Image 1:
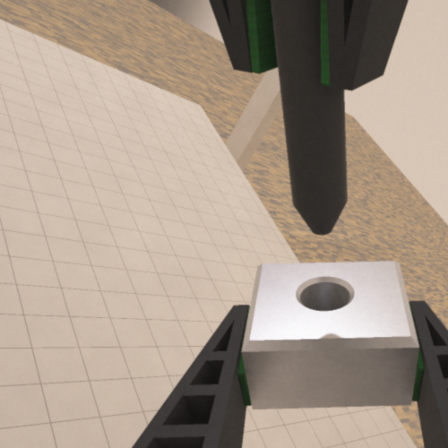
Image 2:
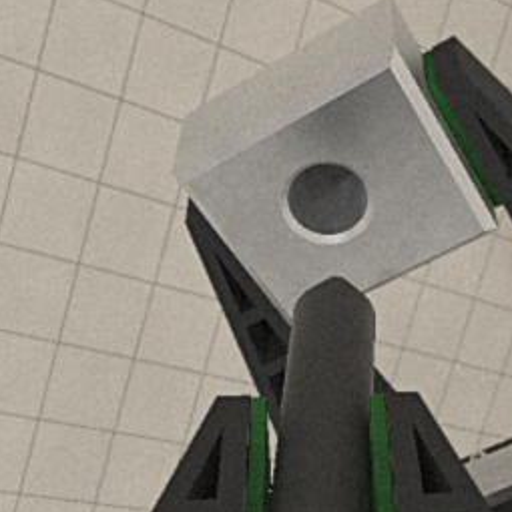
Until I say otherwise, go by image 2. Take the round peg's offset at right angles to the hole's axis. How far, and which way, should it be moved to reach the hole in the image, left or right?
2 mm left
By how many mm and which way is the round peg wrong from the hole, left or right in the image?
2 mm right
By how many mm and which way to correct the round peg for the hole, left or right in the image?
2 mm left
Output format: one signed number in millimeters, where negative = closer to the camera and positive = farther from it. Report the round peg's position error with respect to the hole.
3
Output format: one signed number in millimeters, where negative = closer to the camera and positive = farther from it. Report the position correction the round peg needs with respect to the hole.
-3
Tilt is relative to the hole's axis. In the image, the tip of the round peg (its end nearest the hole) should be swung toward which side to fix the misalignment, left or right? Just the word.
left
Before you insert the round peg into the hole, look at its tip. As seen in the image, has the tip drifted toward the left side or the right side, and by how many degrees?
The right side, 2 degrees
